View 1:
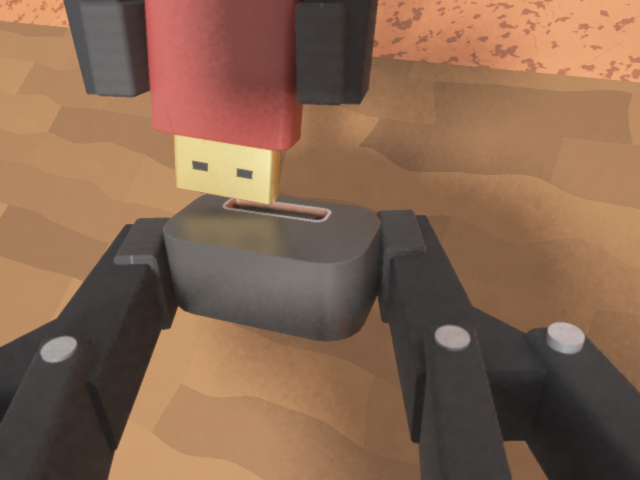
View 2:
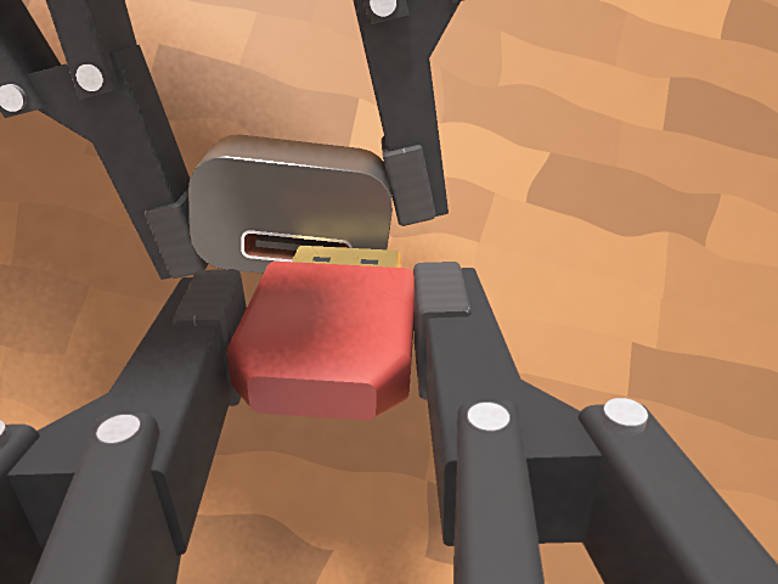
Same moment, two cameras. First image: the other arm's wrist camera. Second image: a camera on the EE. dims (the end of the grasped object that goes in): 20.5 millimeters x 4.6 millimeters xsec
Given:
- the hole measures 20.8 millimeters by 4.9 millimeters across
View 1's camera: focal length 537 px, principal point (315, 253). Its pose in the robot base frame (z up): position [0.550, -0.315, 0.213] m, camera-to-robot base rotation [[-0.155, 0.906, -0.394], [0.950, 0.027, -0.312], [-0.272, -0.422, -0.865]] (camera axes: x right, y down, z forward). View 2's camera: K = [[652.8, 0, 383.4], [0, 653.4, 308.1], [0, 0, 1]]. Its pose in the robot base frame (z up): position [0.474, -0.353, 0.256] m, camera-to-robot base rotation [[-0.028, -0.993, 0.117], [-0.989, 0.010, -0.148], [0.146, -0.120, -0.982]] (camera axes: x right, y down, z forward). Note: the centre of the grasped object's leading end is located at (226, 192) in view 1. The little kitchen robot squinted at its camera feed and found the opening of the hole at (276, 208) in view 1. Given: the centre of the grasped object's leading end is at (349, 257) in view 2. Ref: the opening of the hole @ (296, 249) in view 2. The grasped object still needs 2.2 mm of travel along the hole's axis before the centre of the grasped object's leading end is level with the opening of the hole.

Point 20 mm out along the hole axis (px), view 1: (269, 106)
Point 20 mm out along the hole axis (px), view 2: (285, 296)
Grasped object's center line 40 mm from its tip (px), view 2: (315, 384)
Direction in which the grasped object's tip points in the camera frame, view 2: [0.08, -0.52, 0.85]
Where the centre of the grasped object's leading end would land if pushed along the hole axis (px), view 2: (349, 253)
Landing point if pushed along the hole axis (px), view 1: (227, 202)
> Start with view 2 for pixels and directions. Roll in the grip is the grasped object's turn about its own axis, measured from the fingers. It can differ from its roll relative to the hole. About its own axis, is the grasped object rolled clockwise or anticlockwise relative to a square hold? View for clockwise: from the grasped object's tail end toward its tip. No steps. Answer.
Clockwise
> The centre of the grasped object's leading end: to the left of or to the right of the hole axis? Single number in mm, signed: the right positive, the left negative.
10
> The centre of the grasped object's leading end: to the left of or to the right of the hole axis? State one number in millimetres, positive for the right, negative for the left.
10
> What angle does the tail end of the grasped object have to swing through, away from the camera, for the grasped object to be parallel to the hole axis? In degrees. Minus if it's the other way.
-3
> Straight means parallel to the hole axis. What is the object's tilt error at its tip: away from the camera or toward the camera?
The tip is off by 3° toward the camera.
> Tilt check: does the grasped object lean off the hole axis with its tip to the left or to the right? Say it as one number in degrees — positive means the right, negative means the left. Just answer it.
5
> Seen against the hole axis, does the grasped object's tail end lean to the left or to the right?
Left
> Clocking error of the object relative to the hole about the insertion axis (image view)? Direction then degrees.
CCW 6 deg
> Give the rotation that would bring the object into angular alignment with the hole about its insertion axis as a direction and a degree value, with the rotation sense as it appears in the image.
clockwise 6 deg
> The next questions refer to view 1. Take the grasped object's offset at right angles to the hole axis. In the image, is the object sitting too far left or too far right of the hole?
Left
